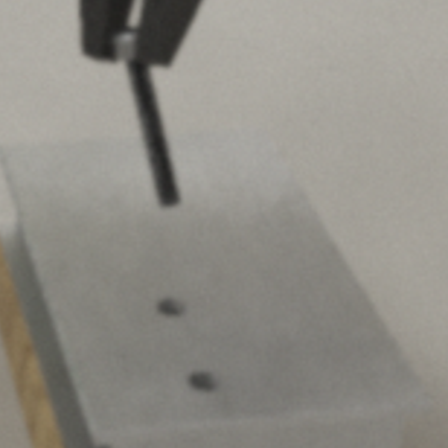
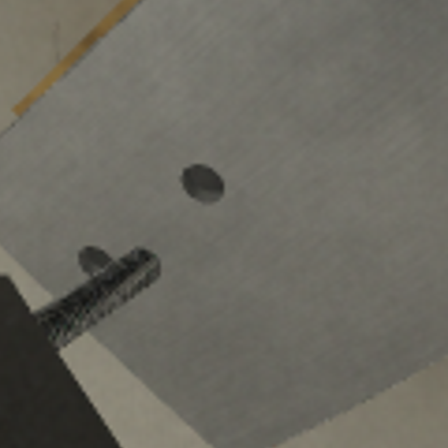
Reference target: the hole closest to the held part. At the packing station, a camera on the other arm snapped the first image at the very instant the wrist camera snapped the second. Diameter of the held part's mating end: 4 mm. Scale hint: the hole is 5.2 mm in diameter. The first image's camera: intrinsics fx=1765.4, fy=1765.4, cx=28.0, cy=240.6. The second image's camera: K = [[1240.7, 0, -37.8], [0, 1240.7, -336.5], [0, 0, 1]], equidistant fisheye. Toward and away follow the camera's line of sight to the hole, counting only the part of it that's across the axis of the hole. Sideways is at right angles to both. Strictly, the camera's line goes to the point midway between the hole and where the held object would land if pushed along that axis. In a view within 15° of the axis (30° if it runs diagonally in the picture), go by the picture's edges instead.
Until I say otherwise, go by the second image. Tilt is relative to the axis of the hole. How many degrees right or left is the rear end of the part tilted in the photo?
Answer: 9° left.
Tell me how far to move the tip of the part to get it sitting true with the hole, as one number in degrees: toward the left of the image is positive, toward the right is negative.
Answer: 9°
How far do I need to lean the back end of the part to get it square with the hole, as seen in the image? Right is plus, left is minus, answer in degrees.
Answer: 9°
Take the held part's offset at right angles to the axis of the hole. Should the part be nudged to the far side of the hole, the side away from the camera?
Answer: Yes
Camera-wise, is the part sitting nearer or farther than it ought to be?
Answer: nearer
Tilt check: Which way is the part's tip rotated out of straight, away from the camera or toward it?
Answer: The tip is rotated 16° away from the camera.
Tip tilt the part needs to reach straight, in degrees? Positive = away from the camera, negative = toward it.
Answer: -16°
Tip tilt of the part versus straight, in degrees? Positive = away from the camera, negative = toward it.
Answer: +16°
